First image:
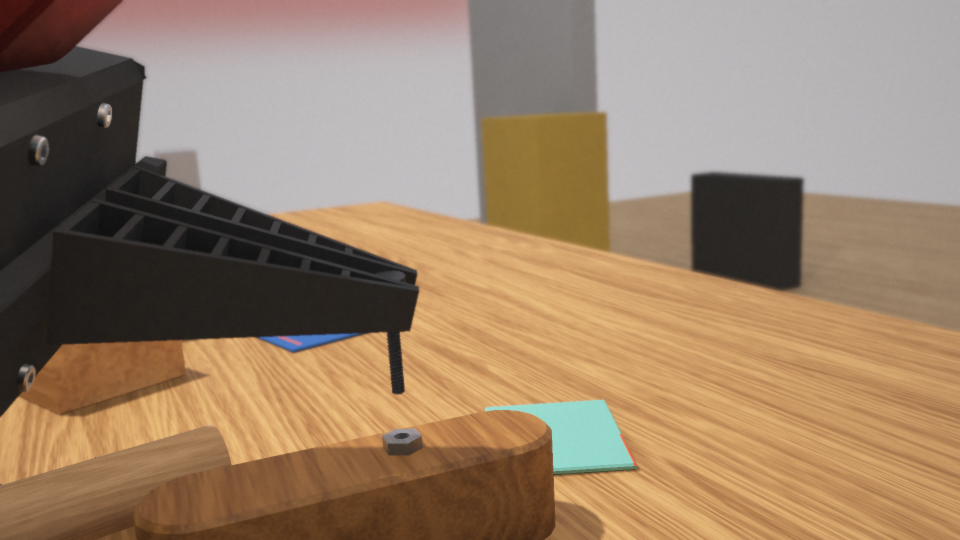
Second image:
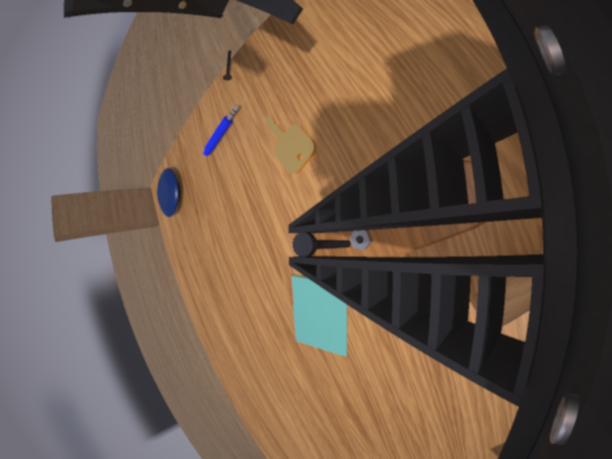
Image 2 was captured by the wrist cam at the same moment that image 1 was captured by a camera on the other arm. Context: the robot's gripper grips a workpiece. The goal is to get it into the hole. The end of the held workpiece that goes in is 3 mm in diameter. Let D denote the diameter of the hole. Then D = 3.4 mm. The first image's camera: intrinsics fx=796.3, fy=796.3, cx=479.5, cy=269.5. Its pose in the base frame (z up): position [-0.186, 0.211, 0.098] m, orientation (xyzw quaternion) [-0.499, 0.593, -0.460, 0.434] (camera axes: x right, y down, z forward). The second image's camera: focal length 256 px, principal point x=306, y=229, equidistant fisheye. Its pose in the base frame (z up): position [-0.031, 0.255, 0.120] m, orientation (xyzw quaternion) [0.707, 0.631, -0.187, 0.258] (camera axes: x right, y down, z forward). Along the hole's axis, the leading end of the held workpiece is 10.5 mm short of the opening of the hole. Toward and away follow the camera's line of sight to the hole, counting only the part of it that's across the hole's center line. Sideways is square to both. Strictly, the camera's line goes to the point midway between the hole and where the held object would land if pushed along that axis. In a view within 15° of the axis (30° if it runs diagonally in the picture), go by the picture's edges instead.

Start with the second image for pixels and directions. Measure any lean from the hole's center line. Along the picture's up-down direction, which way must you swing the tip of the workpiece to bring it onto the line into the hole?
Upward
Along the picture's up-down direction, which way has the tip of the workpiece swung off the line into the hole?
Downward
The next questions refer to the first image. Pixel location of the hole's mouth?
x=401, y=435
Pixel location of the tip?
x=398, y=391
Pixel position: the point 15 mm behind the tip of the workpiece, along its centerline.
x=392, y=330
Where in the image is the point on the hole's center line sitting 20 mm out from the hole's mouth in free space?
x=394, y=350
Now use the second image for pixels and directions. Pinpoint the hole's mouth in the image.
x=359, y=239
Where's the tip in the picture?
x=347, y=243
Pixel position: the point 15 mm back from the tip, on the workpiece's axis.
x=325, y=244
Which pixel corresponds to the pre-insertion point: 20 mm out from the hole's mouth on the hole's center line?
x=335, y=249
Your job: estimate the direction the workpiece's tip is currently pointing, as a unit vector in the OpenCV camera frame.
[0.60, 0.04, 0.80]
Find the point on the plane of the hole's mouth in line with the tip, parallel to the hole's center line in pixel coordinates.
x=359, y=239
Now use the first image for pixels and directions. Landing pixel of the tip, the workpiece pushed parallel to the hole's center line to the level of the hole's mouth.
x=402, y=436
